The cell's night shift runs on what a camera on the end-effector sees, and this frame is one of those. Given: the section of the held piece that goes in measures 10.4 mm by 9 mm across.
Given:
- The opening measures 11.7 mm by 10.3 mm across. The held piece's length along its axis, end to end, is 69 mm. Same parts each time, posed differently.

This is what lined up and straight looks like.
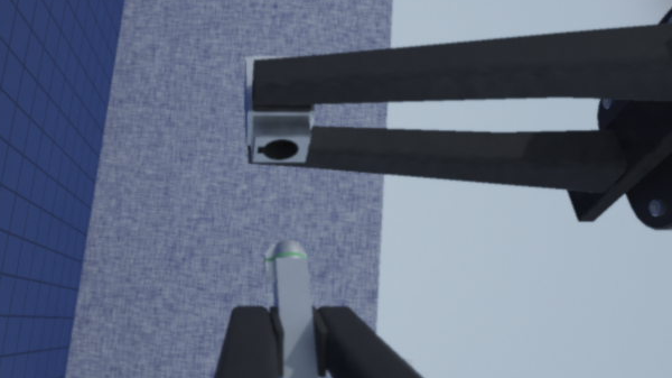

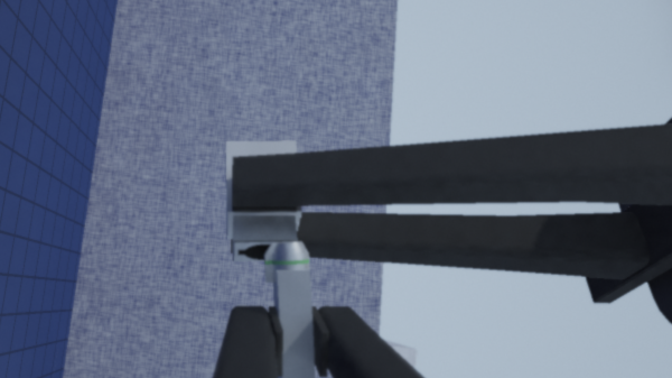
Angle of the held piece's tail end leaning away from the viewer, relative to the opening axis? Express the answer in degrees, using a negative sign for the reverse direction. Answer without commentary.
27

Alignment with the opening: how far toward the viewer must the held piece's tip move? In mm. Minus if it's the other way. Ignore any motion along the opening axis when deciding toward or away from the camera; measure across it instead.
-8.8

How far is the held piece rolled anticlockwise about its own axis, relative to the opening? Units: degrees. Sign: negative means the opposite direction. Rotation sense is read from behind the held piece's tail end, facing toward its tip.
-1

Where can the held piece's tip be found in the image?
(288,242)

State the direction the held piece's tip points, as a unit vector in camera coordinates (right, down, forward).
[-0.04, -1.00, 0.06]

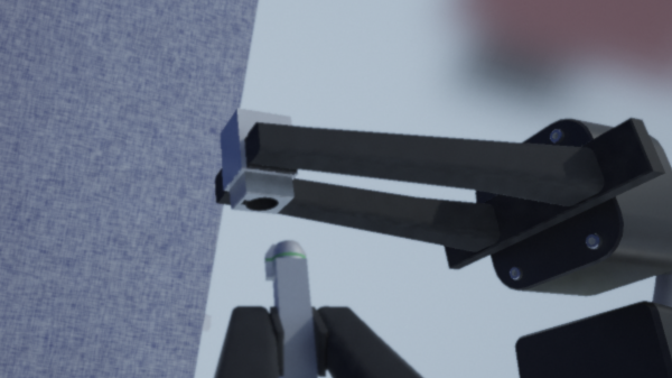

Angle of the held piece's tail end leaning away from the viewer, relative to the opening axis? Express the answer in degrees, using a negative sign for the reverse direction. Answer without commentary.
-6

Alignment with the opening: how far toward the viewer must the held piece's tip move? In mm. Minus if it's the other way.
-22.1

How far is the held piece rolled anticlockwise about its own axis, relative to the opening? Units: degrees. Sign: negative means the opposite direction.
19

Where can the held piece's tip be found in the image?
(287,245)

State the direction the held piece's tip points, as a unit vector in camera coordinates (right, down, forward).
[0.01, -0.85, 0.53]

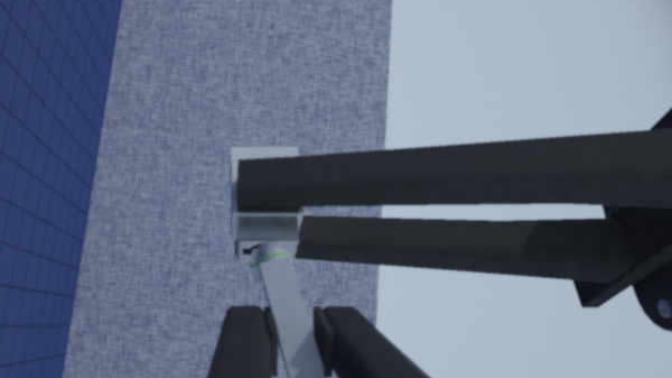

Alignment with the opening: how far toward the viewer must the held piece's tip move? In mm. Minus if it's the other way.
-6.3

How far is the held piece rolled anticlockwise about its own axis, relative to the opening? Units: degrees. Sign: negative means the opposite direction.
7

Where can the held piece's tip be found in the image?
(268,247)

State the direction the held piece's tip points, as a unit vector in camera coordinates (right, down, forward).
[-0.19, -0.82, 0.53]

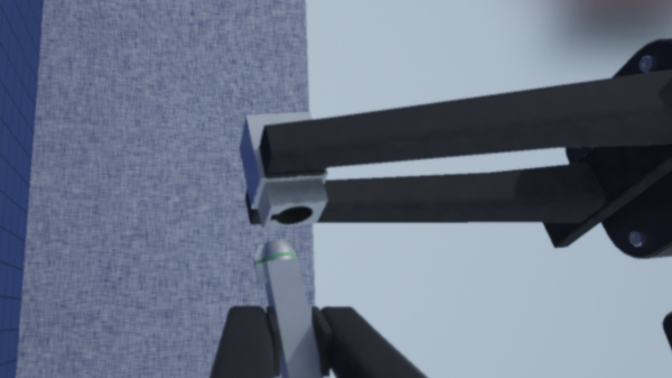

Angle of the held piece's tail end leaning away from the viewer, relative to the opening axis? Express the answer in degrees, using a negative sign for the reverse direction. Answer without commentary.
4

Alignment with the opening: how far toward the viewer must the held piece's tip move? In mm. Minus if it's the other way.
-6.1

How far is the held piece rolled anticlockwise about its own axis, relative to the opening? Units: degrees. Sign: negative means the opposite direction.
5

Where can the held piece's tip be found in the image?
(275,244)

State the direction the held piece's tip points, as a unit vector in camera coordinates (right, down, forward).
[-0.13, -0.88, 0.46]

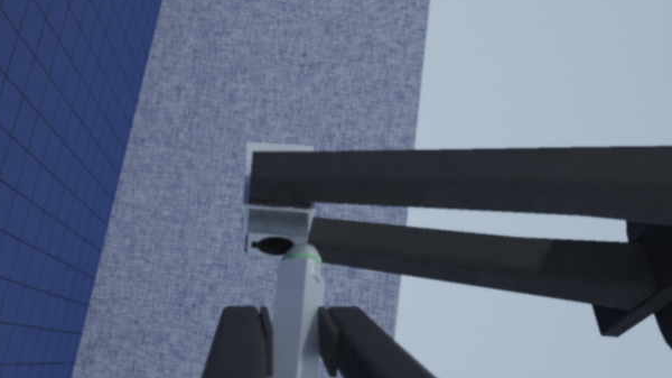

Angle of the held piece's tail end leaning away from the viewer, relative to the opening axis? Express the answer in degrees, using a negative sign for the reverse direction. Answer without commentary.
-4

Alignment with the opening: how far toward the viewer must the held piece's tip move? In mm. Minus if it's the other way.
-2.2

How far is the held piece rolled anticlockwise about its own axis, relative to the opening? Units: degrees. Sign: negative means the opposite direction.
30

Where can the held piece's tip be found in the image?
(304,249)

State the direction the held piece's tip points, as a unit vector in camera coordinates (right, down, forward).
[0.18, -0.77, 0.61]

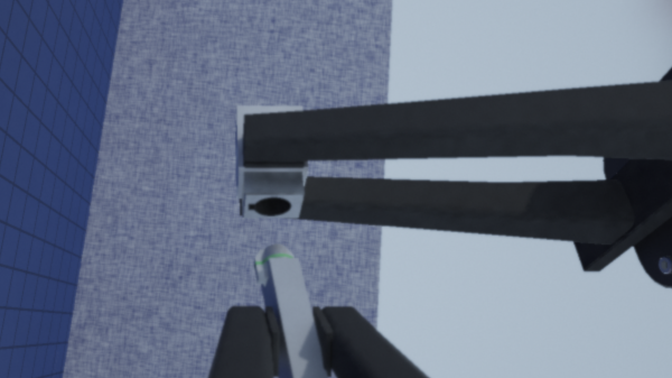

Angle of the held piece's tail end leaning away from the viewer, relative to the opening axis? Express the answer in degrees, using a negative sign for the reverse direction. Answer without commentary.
-8

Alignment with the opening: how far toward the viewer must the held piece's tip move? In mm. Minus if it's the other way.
1.6

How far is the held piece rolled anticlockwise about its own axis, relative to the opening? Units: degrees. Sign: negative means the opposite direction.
-8

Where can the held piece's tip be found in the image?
(274,250)

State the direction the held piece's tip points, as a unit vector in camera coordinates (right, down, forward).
[-0.09, -0.74, 0.66]

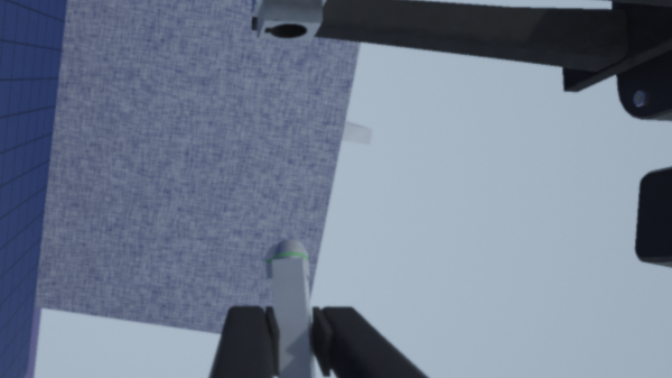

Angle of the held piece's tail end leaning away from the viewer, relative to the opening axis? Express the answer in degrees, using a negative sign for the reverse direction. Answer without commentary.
-21

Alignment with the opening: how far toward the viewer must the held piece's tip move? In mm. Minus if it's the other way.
-2.1

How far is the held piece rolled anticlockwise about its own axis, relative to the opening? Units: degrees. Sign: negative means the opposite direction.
18

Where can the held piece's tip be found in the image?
(288,244)

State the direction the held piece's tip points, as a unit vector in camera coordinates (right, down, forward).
[0.02, -0.86, 0.50]
